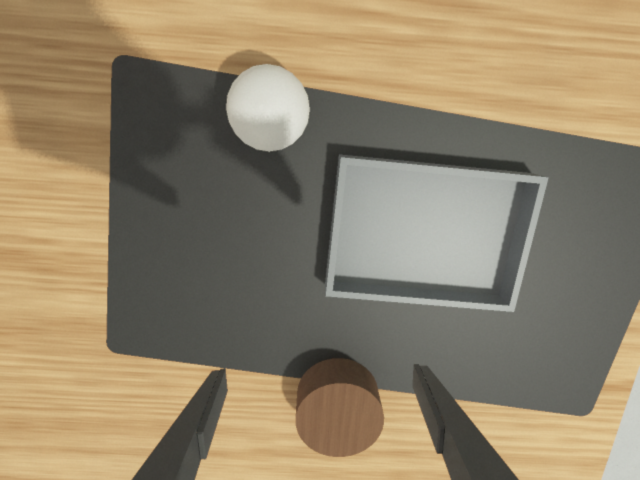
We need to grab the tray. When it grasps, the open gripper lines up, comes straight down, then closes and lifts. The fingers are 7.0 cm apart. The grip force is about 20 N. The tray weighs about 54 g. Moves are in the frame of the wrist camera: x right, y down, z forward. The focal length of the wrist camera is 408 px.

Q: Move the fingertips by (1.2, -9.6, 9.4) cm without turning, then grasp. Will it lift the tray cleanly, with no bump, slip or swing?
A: No.

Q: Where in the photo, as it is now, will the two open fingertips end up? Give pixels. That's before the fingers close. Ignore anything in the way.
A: (282, 168) and (397, 165)

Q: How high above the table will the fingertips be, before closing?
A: 1.0 cm

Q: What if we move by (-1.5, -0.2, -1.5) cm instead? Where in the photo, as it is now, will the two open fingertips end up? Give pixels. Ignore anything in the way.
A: (172, 387) and (377, 382)

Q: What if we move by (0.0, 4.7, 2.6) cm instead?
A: (240, 465) and (399, 461)

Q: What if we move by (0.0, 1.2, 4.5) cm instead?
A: (247, 371) and (391, 368)

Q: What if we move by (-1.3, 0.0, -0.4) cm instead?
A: (188, 384) and (379, 379)

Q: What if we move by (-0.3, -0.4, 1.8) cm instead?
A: (229, 356) and (396, 352)

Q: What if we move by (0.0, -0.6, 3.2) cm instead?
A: (243, 341) and (396, 338)

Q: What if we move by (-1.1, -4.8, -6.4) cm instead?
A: (110, 261) and (429, 254)

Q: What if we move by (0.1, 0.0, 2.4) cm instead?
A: (240, 360) and (401, 357)
